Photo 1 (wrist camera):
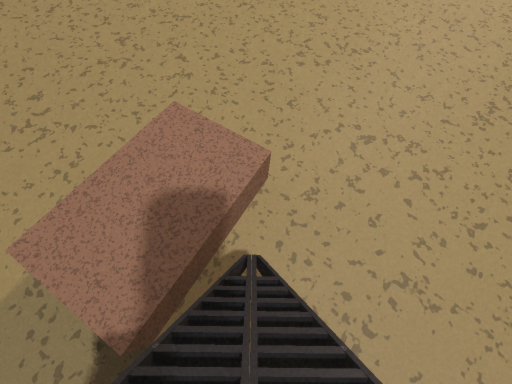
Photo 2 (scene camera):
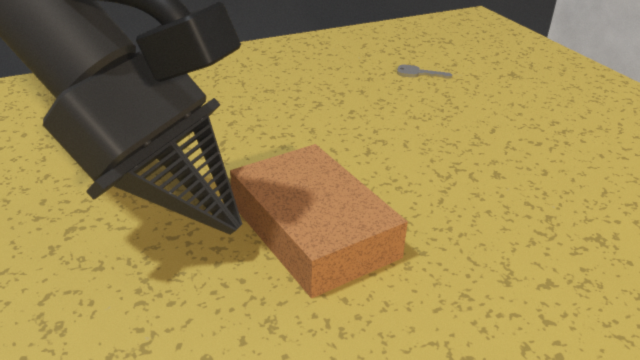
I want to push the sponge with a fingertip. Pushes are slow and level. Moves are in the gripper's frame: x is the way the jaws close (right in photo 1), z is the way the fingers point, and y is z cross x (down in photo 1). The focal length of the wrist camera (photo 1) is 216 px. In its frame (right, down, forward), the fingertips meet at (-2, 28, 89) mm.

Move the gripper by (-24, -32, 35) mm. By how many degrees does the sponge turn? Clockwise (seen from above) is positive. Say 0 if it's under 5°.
-27

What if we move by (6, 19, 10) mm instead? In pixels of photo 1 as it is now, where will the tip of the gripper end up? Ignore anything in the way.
(264, 277)

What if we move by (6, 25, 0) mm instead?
(264, 305)

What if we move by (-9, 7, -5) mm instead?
(229, 282)
